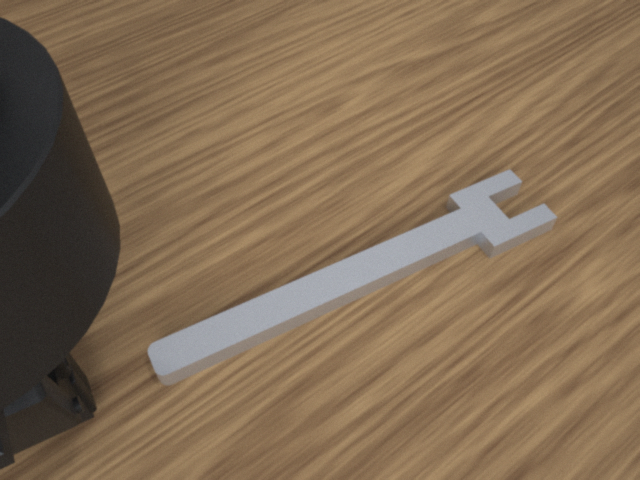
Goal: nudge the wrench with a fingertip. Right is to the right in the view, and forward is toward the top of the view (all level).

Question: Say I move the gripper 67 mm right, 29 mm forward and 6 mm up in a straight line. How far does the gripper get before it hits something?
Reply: About 22 mm
